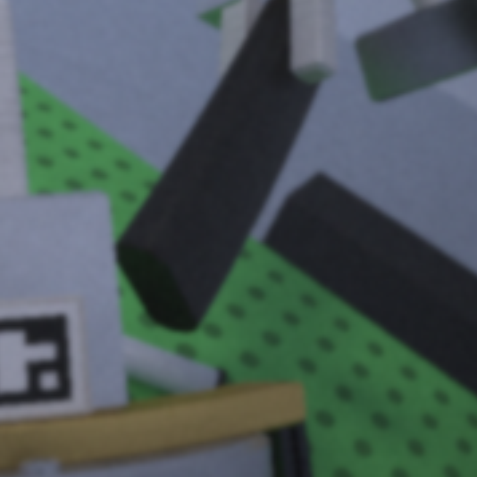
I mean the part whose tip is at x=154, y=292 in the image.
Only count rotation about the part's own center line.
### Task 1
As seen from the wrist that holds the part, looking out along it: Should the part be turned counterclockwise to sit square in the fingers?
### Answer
No
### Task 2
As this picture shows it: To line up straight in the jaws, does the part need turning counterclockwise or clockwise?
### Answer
Counterclockwise
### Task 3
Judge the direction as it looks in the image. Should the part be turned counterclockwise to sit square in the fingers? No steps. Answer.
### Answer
Yes
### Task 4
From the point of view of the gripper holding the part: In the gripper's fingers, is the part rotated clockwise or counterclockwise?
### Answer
Counterclockwise
